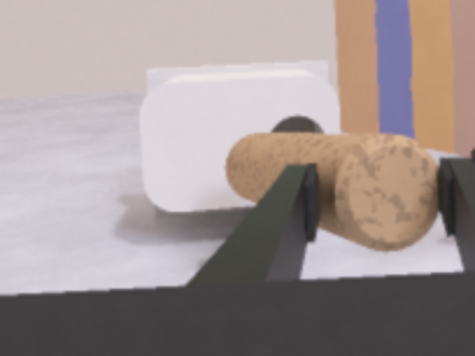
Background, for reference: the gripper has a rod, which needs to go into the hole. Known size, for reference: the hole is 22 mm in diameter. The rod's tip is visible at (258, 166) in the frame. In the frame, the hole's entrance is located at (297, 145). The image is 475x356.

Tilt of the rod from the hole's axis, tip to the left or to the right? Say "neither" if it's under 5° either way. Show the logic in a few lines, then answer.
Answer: Tip at (258, 166)
50 mm back along its center line: (301, 175)
If it were straight, that would be at (263, 199)
The difference has a component of 38.4 px to the right
At about 3.99 px/mm, that's 38.4 / 3.99 = 9.6 mm
Its tail end leans asin(9.6 / 50) = 11° that way, so its tip points to the left
=> Left

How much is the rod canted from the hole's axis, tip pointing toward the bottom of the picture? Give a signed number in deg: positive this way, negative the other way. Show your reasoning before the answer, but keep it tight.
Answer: Tip at (258, 166)
50 mm back along its center line: (301, 175)
If it were straight, that would be at (263, 199)
The difference has a component of 21.5 px toward the top of the picture
At about 3.89 px/mm, that's 21.5 / 3.89 = 5.5 mm
Its tail end leans asin(5.5 / 50) = 6° that way, so its tip points toward the bottom of the picture
=> +6
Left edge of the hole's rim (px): (267, 146)
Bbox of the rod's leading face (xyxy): [230, 138, 286, 194]
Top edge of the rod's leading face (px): (257, 138)

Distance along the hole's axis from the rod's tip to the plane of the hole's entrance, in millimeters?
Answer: Hard to tell from nearly end-on: probably 35 to 65 mm. A look from the side would help.
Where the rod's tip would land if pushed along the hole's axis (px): (255, 148)
